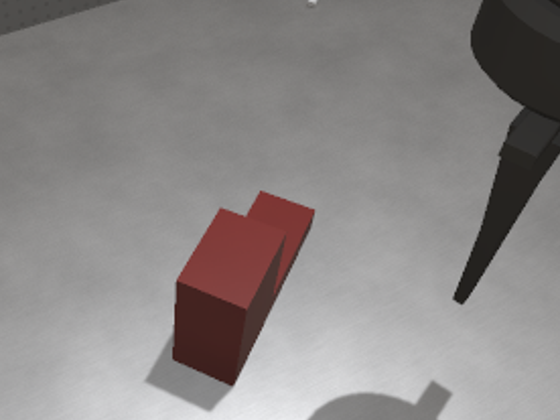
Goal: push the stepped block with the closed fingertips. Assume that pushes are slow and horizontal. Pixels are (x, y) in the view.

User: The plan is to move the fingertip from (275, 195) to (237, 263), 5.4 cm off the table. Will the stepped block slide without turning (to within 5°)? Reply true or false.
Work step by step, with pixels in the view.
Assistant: In the view, it goes mostly down.
The center of mass is at (237, 285). Projected to the push's height, it's at (242, 253).
The push's line passes through the center of mass.
Pushing down, through the center of mass, slides it with almost no turn.
Answer: true
